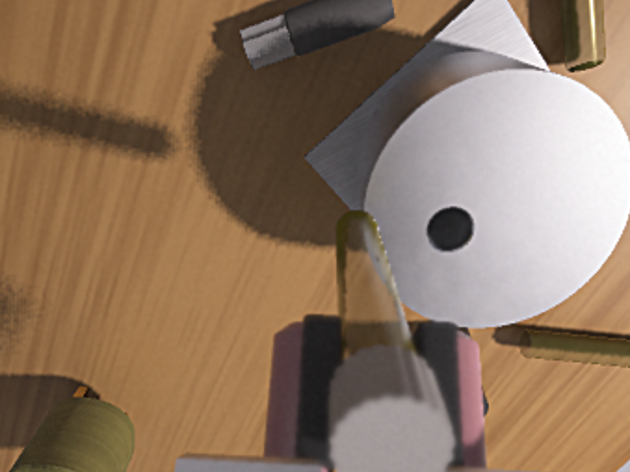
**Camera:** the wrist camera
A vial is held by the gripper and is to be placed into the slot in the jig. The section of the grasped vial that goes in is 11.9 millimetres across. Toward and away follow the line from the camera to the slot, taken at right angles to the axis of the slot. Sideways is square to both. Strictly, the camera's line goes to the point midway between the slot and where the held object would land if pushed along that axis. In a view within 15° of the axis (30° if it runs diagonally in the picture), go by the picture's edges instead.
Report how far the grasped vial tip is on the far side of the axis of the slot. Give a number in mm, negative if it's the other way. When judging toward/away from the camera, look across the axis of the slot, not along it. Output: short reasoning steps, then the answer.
Tip at (356, 230), slot at (449, 230)
Gap along the axis ≈ 7.5 mm
Pushed straight in, it lands at (355, 220)
Its miss has a component of 39.4 px nearer to the camera
Scale that way ≈ 3.22 px/mm
Offset = 39.4 / 3.22 = 12.2 mm
So: -12.2
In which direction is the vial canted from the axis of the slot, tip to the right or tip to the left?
left
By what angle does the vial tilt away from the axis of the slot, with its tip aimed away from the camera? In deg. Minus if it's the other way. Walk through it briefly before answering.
Tip at (356, 230)
50 mm back along its center line: (367, 299)
If it were straight, that would be at (365, 321)
The difference has a component of 20.2 px nearer to the camera
At about 4.4 px/mm, that's 20.2 / 4.4 = 4.6 mm
Its tail end leans asin(4.6 / 50) = 5° that way, so its tip points further from the camera
So: +5
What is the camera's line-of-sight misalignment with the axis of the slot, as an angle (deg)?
24
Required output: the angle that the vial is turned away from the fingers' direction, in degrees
41
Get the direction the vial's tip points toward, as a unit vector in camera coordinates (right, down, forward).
[0.01, -0.45, 0.89]
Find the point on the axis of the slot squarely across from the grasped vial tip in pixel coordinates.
(454, 240)
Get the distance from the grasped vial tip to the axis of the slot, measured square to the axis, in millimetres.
27.9
